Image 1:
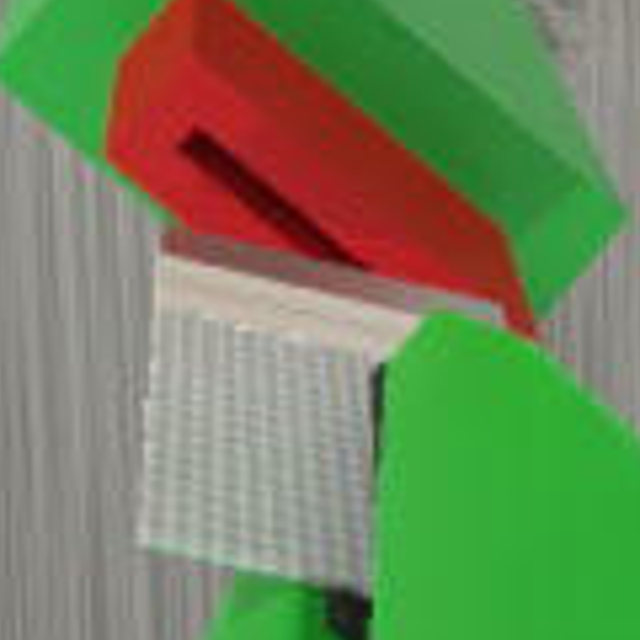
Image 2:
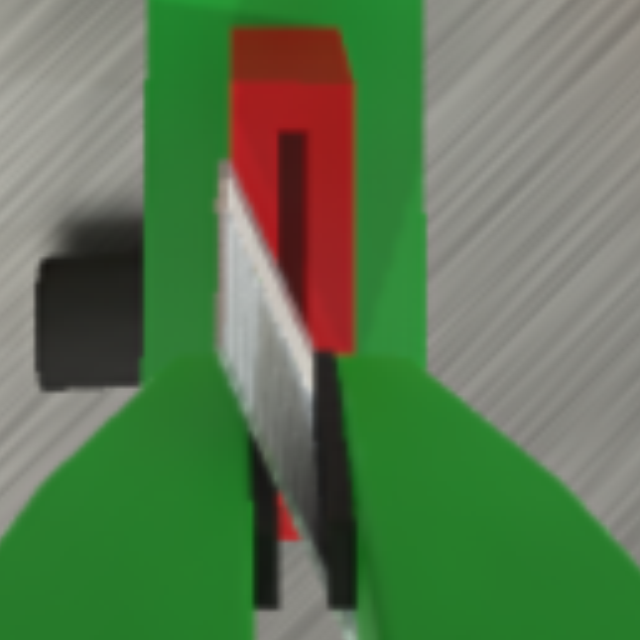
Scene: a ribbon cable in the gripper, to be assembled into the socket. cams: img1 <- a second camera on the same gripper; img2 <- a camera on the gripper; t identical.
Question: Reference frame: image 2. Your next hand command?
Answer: Twist the ribbon cable 25 degrees clockwise, as seen from its rear end. Then guide it straight in.
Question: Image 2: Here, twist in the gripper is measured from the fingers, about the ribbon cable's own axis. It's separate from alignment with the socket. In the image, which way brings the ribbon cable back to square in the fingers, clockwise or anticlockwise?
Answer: clockwise
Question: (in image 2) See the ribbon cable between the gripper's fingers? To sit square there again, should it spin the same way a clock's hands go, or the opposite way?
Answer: It should spin the same way as a clock's hands, by 25°.
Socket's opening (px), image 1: [325, 253]
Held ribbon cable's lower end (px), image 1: [330, 270]
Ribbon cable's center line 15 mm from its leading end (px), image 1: [348, 405]
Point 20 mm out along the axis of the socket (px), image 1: [347, 436]
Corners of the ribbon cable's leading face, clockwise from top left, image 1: [164, 223], [497, 304], [494, 316], [161, 235]
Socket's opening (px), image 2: [292, 309]
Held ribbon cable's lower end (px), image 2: [293, 315]
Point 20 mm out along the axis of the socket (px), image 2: [305, 452]
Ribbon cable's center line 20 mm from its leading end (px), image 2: [306, 460]
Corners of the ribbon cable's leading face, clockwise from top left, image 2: [219, 165], [229, 160], [368, 467], [357, 472]
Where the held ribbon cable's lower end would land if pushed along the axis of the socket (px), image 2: [292, 304]
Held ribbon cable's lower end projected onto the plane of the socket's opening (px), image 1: [329, 256]
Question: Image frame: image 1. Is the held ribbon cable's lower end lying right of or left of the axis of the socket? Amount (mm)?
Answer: 0 mm
